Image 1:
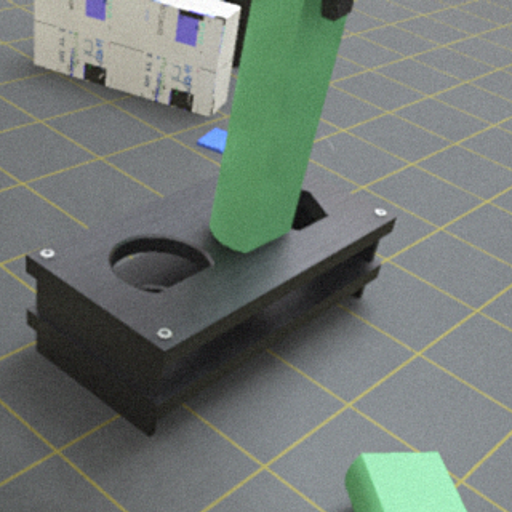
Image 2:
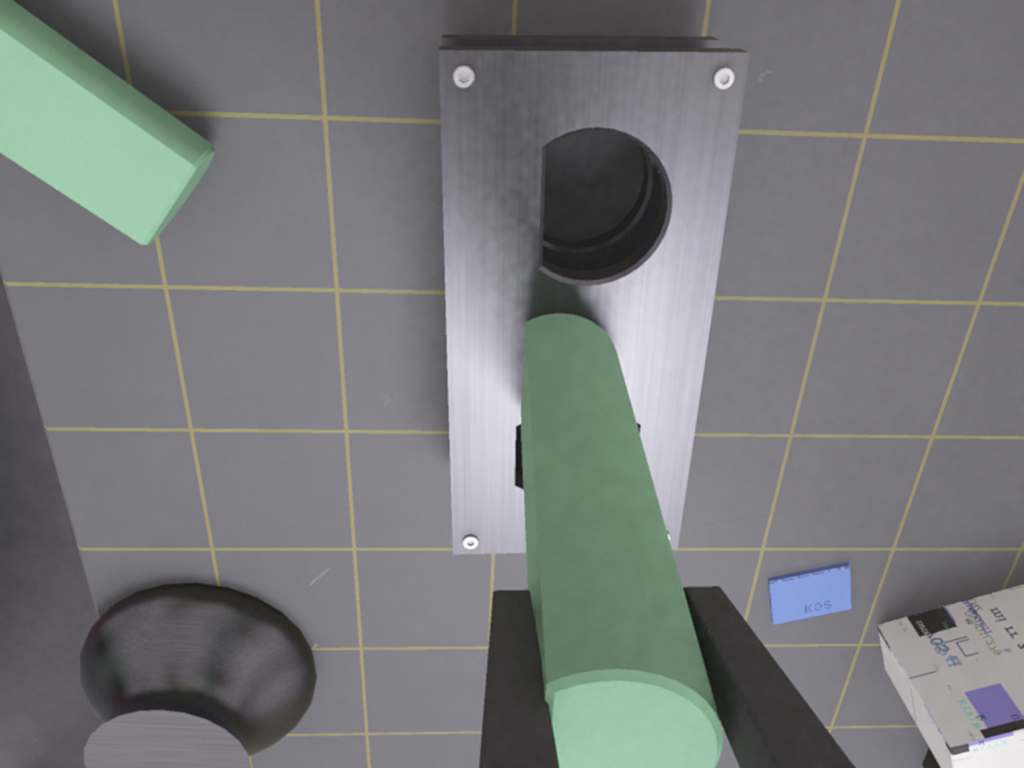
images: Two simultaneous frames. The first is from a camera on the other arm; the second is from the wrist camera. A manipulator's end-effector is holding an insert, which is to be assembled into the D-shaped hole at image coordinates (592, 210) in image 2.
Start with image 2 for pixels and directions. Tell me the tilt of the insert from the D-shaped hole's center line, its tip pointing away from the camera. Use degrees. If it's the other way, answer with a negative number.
1

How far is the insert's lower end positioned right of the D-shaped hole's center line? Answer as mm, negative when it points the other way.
-20

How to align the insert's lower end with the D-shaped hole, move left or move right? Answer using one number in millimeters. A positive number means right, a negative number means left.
20

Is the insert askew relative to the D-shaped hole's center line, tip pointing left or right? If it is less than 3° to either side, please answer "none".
none

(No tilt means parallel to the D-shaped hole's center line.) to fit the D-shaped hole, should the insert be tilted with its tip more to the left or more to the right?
left

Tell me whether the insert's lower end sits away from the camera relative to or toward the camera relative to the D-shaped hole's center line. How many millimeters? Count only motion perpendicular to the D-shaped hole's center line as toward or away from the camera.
Away, 39 mm

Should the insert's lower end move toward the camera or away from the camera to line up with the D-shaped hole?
Toward

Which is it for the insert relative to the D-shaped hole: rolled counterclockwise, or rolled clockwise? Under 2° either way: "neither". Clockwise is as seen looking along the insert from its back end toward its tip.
neither
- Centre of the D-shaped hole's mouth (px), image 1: (162, 262)
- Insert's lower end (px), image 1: (250, 232)
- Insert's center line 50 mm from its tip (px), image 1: (277, 116)
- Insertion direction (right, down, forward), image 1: [-0.14, 0.74, 0.65]
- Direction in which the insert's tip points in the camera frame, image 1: [-0.16, 0.72, 0.67]
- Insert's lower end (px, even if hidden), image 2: (557, 367)
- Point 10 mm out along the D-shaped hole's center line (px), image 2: (597, 222)
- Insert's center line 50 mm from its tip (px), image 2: (571, 474)
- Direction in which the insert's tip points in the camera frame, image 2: [-0.01, -0.48, 0.88]
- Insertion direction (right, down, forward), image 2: [-0.05, -0.49, 0.87]
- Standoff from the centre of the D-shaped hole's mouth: 0 mm
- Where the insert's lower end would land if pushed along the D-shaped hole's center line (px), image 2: (557, 367)
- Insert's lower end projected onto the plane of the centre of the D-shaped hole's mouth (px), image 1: (249, 233)
